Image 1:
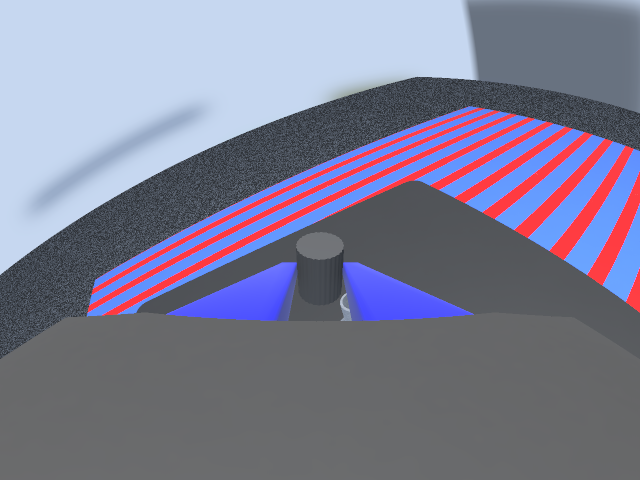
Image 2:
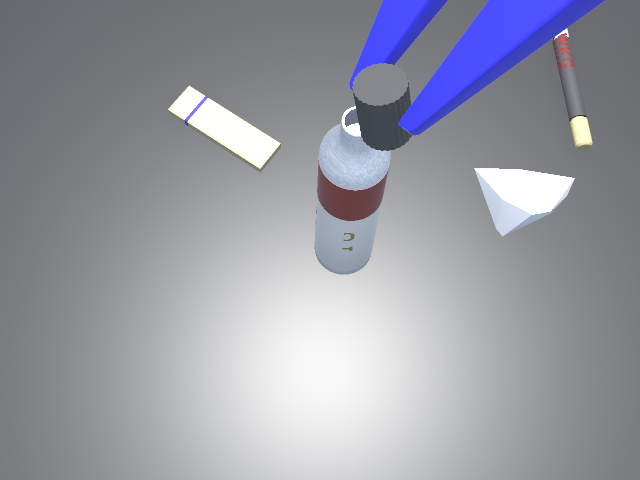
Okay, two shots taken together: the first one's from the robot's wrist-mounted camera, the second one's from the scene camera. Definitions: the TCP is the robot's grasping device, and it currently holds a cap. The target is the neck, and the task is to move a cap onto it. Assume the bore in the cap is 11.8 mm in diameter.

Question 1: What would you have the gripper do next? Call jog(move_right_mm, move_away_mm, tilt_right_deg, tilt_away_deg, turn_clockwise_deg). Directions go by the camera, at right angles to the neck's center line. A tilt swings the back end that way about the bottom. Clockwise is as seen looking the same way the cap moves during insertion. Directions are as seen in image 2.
jog(-8.9, 6.8, 12, -8, 0)
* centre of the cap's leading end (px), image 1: (320, 290)
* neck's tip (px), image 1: (353, 300)
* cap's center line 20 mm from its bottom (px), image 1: (320, 245)
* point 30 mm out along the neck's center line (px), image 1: (337, 237)
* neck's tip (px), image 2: (358, 121)
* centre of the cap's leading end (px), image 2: (387, 129)
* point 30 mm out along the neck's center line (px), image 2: (365, 67)
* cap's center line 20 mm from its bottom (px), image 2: (380, 84)
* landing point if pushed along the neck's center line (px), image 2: (384, 144)
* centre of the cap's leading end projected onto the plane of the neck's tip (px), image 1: (325, 305)

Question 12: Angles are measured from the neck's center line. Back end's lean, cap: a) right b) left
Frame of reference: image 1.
a

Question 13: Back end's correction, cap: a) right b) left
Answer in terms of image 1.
b
